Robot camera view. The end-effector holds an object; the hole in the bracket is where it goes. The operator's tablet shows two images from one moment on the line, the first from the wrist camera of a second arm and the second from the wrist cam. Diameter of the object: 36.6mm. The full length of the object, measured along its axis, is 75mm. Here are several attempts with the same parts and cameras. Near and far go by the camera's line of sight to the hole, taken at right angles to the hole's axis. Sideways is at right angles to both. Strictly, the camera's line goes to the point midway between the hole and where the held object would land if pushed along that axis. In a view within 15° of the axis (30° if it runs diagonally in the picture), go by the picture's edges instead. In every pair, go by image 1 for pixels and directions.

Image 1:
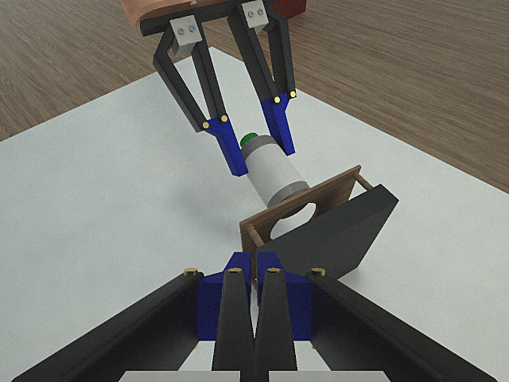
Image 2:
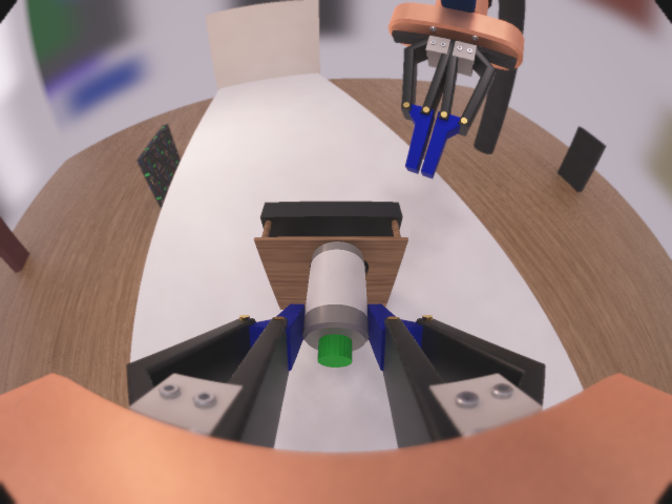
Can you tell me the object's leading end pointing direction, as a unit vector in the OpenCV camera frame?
[0.47, 0.75, -0.47]

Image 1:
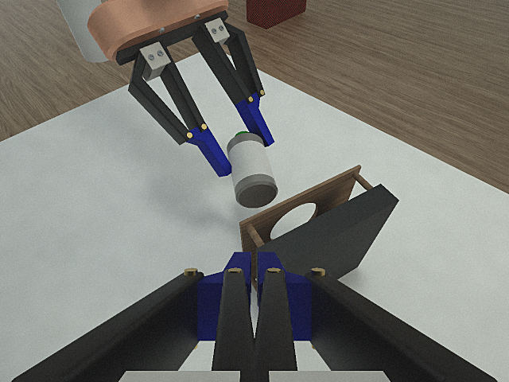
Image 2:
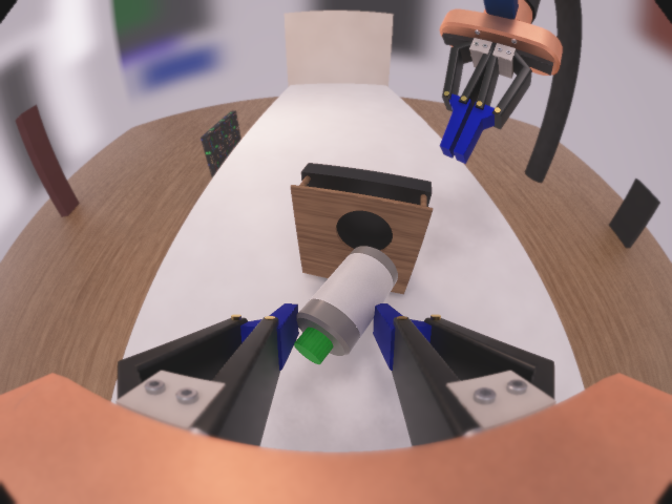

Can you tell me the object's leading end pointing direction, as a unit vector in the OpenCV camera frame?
[0.19, 0.77, -0.61]

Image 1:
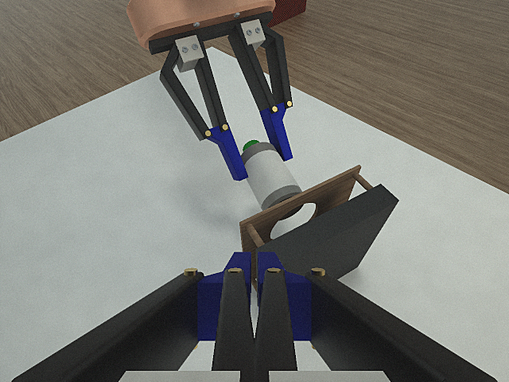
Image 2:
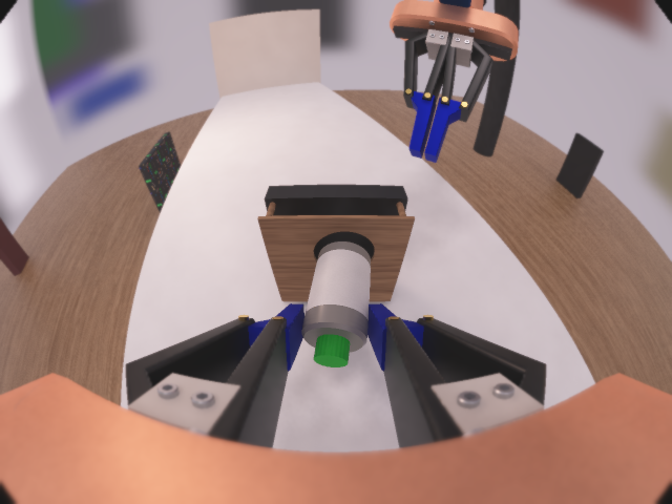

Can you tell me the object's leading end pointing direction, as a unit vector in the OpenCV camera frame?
[0.39, 0.75, -0.54]

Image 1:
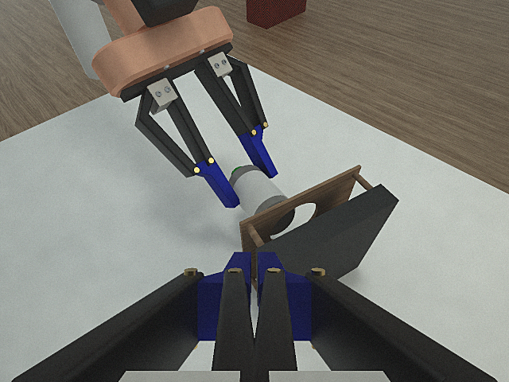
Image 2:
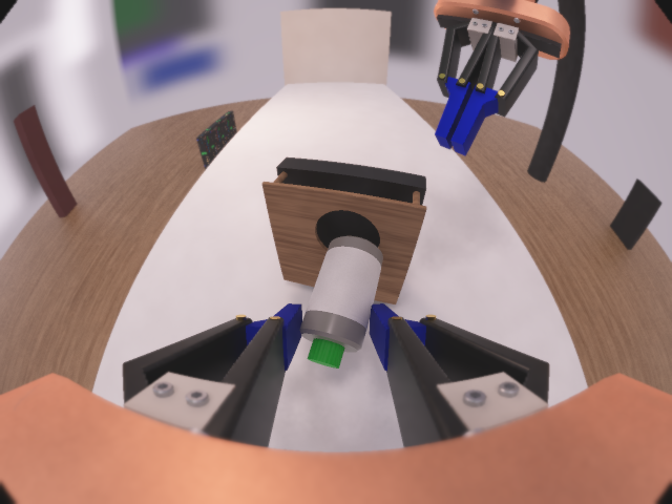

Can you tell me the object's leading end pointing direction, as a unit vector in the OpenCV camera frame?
[0.46, 0.54, -0.70]
